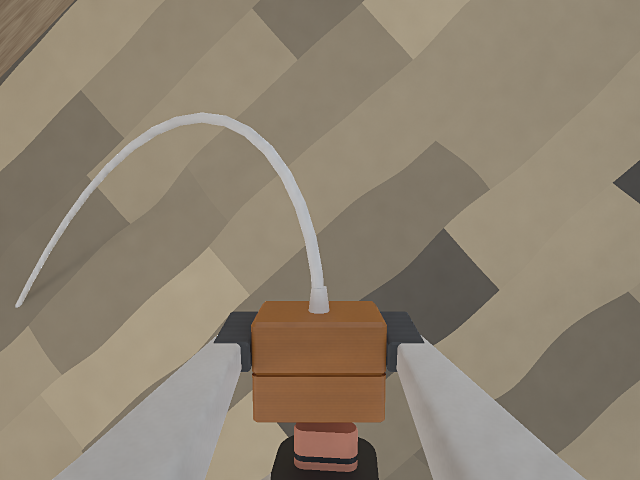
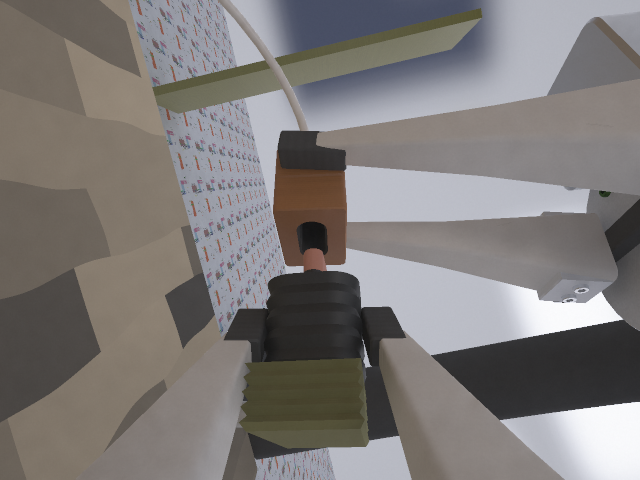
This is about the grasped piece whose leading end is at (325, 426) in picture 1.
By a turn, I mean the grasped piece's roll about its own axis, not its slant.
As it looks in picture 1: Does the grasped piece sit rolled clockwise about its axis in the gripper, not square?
Yes
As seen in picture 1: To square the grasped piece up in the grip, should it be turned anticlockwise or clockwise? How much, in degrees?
Anticlockwise, 7.7°
